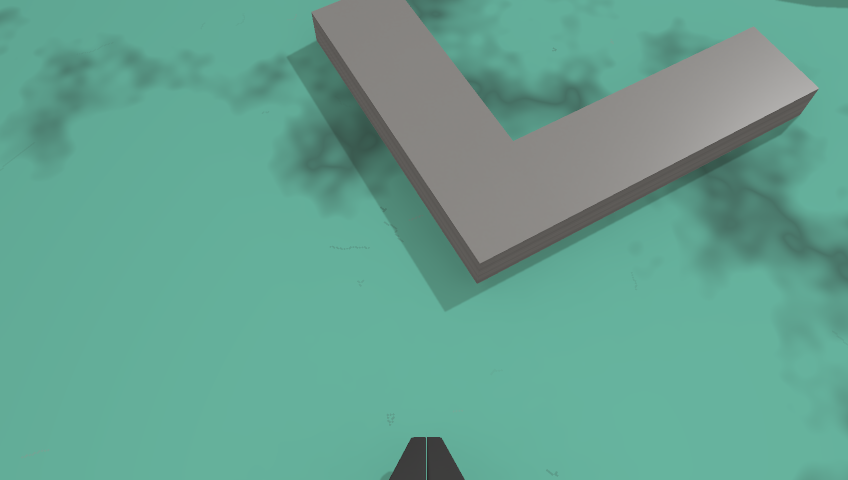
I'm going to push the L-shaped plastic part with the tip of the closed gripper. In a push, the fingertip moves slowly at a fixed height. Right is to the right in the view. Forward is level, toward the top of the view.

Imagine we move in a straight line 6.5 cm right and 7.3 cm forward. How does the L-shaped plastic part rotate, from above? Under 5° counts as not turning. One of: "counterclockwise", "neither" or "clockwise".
counterclockwise

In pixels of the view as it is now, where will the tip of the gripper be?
(691, 141)
